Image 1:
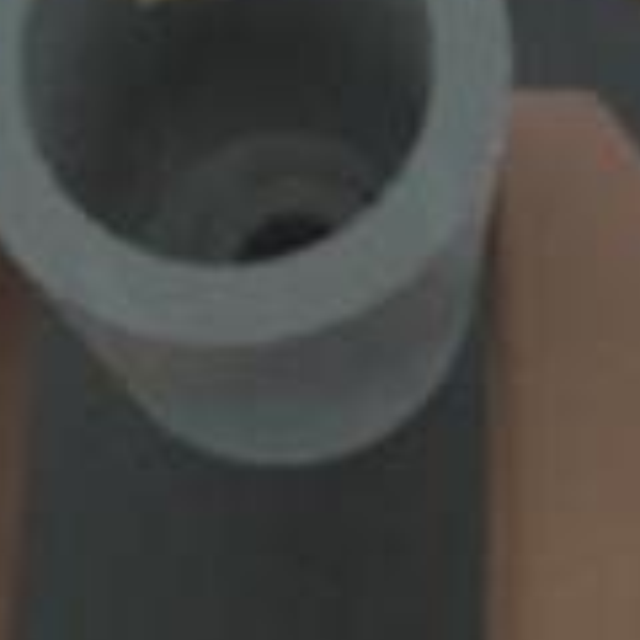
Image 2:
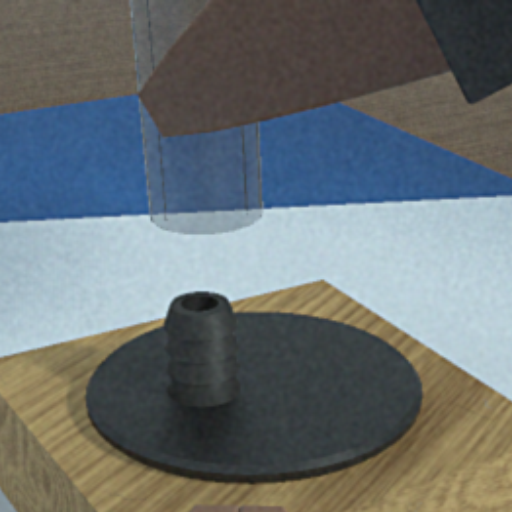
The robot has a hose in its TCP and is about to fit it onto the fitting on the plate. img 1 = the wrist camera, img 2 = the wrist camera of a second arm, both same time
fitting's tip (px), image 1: (297, 270)
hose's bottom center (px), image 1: (282, 271)
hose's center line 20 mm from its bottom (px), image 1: (261, 191)
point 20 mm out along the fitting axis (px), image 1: (274, 216)
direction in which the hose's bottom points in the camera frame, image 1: [-0.01, 0.24, 0.97]
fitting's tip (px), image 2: (199, 303)
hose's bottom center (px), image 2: (206, 216)
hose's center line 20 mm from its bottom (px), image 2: (197, 82)
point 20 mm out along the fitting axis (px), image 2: (194, 181)
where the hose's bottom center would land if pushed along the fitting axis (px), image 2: (210, 304)
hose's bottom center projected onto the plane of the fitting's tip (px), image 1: (298, 306)

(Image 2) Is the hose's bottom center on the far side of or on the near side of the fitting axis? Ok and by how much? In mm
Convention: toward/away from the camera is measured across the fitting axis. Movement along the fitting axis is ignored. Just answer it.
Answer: 0.6 mm to the near side

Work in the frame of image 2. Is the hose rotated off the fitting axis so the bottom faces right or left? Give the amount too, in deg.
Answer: 1 deg right

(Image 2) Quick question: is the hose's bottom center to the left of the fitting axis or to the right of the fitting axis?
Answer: right

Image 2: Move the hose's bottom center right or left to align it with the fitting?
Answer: left
